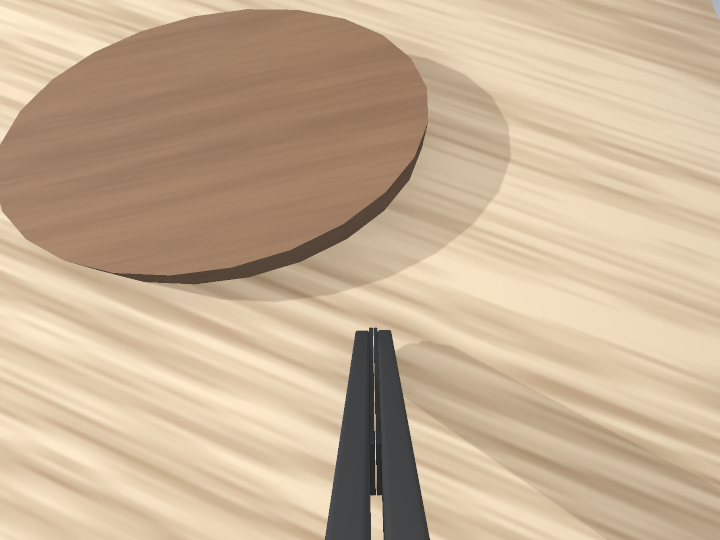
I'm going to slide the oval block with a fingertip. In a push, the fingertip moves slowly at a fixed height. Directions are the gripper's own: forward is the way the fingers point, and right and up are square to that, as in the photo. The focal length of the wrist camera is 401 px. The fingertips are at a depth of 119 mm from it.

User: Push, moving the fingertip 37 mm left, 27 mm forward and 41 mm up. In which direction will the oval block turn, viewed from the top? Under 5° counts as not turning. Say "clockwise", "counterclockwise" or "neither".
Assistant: neither
